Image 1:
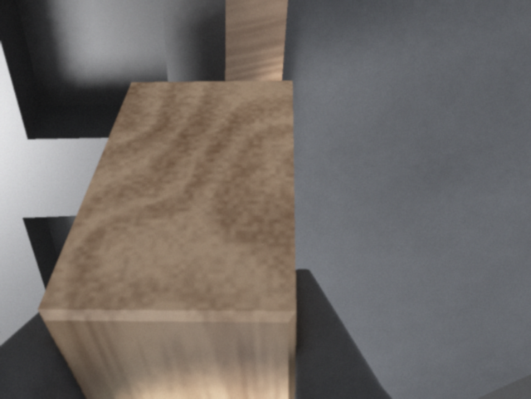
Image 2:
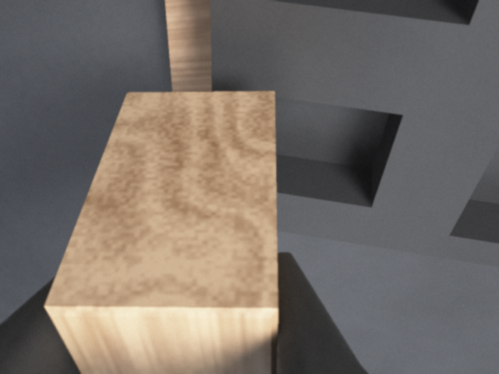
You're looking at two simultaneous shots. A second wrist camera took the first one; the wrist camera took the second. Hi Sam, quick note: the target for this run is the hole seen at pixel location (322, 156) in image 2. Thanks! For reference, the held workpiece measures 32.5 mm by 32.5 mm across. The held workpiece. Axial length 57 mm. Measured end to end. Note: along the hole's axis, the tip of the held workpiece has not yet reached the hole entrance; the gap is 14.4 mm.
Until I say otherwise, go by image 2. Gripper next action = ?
Swing the held workpiece's tail end 8° left and 4° to the far side, pivoting on its tip. Roll it 5° clockwise, as seen from its tail end. Move the held workpiece 29 mm right and 8 mm to the far side. Then slide it straight in.
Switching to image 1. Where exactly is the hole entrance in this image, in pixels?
(89, 73)
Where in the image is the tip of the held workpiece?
(219, 143)
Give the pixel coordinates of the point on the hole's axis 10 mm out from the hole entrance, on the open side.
(82, 94)
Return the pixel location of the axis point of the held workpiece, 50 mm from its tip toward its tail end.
(188, 339)
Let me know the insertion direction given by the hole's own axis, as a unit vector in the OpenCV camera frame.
[-0.11, -0.63, 0.77]
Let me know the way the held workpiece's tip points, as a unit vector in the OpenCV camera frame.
[0.03, -0.68, 0.73]
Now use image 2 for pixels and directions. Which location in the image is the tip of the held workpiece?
(207, 147)
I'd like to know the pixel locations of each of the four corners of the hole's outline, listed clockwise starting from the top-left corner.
(263, 95), (403, 114), (371, 207), (256, 189)
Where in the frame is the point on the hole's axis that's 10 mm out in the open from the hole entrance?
(319, 181)
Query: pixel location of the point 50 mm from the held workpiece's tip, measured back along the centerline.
(180, 330)
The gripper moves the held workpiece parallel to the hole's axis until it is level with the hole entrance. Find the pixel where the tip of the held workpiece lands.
(219, 111)
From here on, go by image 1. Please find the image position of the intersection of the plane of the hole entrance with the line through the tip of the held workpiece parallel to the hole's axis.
(216, 111)
